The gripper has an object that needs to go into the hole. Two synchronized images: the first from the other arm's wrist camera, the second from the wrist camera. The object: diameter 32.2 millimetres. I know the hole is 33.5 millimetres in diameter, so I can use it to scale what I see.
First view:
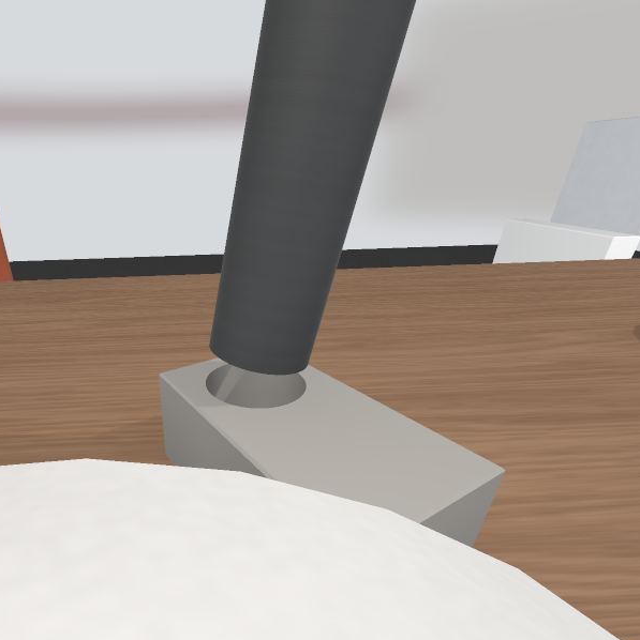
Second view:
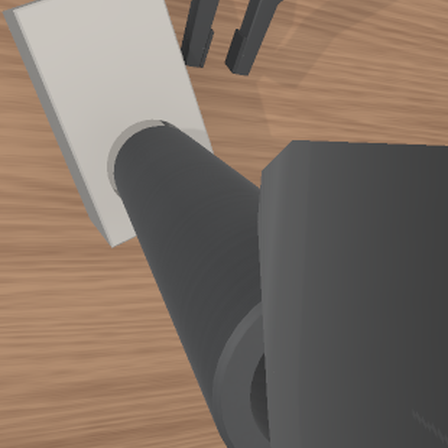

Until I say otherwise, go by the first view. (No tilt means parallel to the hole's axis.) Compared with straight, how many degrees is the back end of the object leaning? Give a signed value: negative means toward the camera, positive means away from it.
+2°
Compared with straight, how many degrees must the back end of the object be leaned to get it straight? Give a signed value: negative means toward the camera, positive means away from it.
-2°
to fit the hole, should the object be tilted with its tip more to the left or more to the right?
right
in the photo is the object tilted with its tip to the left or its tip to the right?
left
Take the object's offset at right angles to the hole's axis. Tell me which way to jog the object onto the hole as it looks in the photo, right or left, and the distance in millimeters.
Left, 1 millimeter
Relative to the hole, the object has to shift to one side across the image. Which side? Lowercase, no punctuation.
left
